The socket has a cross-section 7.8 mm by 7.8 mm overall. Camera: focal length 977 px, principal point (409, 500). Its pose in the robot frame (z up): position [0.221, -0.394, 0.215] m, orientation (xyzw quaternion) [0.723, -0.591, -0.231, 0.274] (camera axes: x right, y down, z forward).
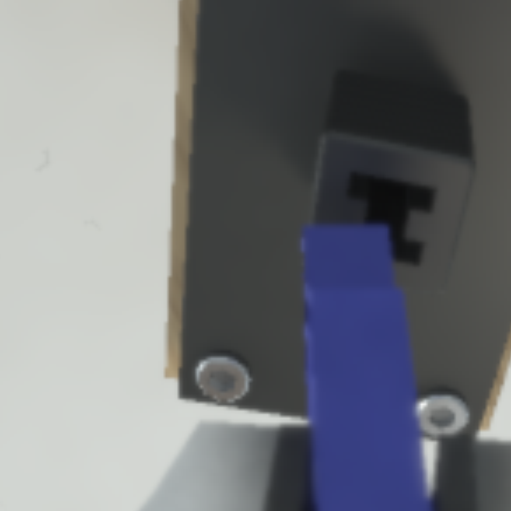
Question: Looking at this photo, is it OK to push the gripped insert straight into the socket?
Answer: Not yet. Swing the gripped insert's back end 7° to the left and 10° toward the viewer, pivoting on its tip. Twist it 7° clockwise, as seen from its back end. Move the gripped insert 3.4 mm to the right and 2.3 mm toward the viewer. Then guide it straight in.
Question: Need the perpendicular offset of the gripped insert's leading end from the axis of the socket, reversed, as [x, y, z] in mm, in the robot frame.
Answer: [2.6, -3.3, 0.0]
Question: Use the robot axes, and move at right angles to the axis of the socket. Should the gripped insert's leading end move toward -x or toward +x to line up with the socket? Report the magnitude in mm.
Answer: 2.6 mm +x
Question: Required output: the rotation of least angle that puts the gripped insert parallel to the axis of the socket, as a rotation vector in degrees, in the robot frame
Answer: [-8, 9, 0]
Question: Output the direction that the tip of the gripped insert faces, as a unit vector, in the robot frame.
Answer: [0.16, 0.13, -0.98]
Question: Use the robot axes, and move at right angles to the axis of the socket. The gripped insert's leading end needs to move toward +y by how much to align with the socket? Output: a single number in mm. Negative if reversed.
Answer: -3.3
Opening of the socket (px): (386, 220)
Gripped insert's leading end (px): (344, 257)
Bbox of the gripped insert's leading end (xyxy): [303, 223, 386, 289]
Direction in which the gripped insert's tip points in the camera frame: [-0.09, -0.79, 0.61]
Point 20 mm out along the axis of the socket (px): (378, 340)
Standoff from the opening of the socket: 3.5 mm
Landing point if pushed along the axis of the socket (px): (346, 239)
